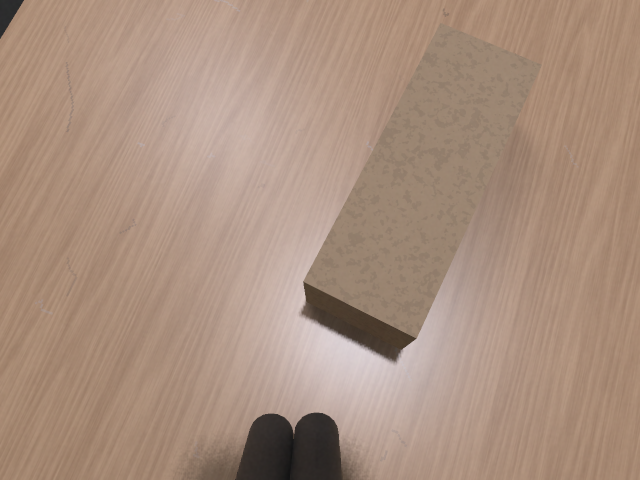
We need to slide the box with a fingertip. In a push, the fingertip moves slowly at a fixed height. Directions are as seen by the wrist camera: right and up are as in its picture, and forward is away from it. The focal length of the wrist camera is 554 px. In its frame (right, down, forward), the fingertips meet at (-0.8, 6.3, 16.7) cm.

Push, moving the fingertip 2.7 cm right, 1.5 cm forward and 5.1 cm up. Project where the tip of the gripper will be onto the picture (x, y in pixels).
(377, 276)

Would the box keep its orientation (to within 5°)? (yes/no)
yes
